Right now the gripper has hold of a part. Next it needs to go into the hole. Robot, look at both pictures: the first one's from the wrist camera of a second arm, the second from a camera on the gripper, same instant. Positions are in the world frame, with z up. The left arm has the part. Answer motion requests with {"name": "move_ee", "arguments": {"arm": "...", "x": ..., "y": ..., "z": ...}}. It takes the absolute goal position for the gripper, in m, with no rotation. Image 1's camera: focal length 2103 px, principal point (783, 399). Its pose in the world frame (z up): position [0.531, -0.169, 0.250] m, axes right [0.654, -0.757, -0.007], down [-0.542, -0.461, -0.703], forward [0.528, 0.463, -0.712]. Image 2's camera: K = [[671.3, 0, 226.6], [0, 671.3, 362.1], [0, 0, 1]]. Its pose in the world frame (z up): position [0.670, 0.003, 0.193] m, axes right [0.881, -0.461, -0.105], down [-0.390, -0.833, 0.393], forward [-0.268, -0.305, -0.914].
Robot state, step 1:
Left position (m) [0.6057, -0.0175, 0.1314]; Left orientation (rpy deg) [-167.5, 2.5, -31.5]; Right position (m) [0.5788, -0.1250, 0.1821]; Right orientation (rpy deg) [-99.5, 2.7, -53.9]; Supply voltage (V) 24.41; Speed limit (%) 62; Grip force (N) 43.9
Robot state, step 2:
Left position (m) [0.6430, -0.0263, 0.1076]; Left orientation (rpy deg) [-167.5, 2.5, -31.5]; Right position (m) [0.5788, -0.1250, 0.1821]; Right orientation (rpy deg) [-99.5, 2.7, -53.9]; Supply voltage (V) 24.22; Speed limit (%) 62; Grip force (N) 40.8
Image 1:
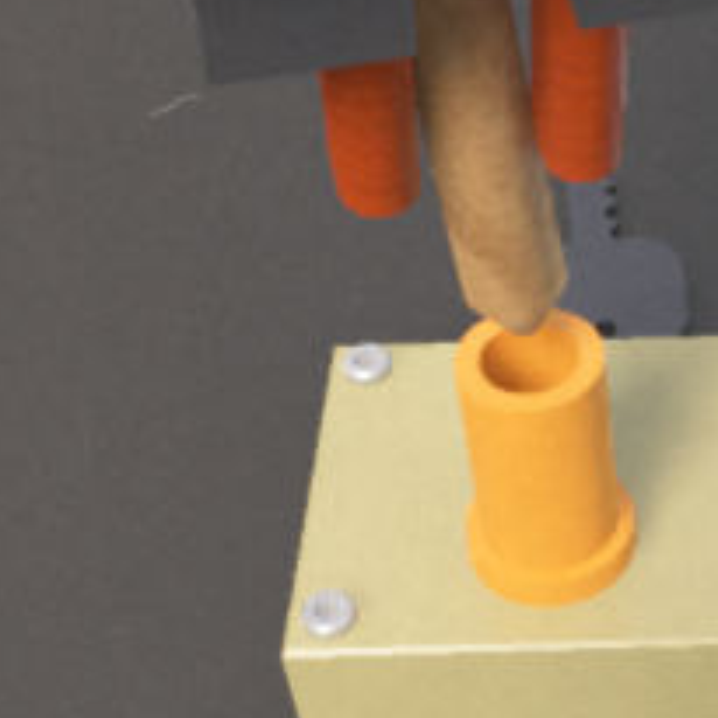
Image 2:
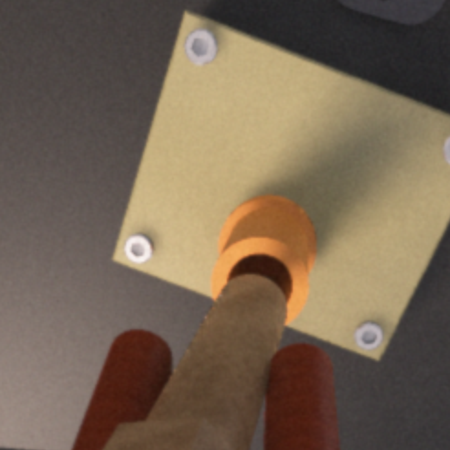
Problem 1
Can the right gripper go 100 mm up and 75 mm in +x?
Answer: {"name": "move_ee", "arguments": {"arm": "right", "x": 0.6538, "y": -0.1250, "z": 0.2821}}
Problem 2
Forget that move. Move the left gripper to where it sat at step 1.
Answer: {"name": "move_ee", "arguments": {"arm": "left", "x": 0.6057, "y": -0.0175, "z": 0.1314}}
